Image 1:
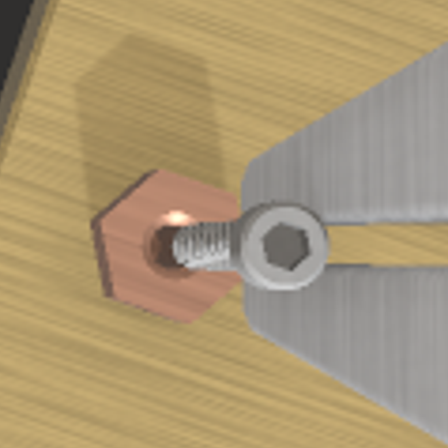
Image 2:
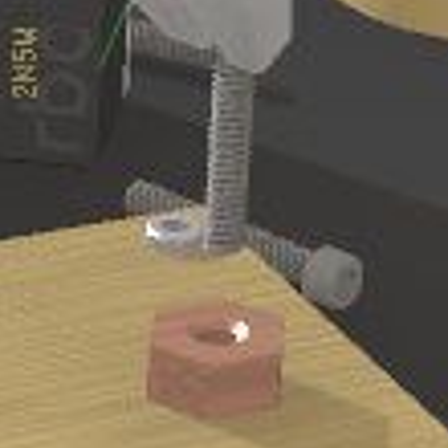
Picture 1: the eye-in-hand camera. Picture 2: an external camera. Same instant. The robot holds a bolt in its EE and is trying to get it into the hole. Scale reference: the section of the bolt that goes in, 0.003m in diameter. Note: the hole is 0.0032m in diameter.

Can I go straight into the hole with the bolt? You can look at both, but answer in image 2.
Yes. It's lined up and straight, so guide it straight in.

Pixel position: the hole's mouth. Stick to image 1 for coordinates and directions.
(175, 246)

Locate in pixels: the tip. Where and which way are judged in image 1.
(194, 246)

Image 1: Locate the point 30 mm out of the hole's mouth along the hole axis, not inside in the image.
(288, 245)

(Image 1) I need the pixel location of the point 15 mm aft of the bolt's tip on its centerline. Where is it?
(248, 245)

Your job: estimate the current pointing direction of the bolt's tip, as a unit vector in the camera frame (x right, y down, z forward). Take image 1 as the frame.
[0.01, 0.01, 1.00]

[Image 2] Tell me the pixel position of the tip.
(223, 247)

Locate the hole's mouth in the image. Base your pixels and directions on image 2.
(217, 330)

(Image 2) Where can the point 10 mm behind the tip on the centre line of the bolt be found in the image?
(231, 118)

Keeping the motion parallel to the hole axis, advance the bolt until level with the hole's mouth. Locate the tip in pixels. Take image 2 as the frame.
(218, 330)

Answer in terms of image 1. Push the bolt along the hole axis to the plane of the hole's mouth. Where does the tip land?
(174, 246)
